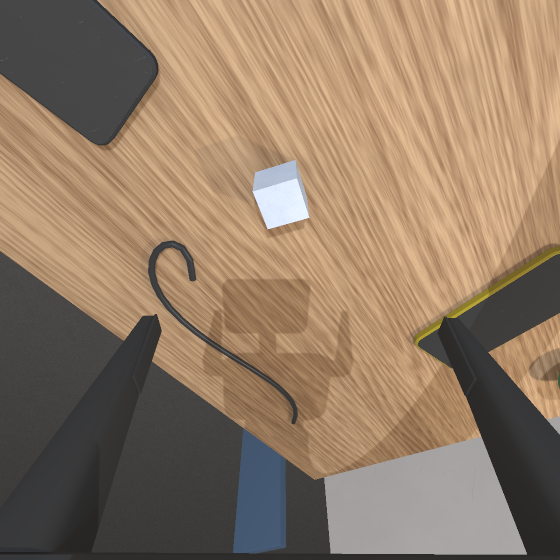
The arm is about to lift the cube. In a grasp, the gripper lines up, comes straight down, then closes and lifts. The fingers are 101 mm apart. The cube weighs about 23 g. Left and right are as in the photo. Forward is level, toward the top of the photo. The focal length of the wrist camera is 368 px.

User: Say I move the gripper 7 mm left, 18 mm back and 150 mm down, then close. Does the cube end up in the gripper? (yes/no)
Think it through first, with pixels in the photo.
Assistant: Open fingertips: [209, 185] and [353, 186]
Their height above the table: 6 mm
Way in: clear.
The fingers overlap it by 24 mm from their tips.
Width at the pads: 33 mm
Once gripped, the pads press on it about 15° from head-on.
Weight: about 23 g
Center of mass: [281, 194], 2 mm horizontally from the middle of where it's gripped
The pads can hold that.
Answer: yes

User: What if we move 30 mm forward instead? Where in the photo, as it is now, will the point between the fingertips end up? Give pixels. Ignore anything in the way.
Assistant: [303, 254]

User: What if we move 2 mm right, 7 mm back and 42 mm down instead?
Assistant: [300, 267]

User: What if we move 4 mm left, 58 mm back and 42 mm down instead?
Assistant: [285, 340]

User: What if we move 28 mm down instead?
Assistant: [297, 273]

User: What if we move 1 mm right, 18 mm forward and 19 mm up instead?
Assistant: [310, 330]

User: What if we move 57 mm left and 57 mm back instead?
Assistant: [172, 409]

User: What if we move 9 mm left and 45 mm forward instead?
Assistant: [273, 211]
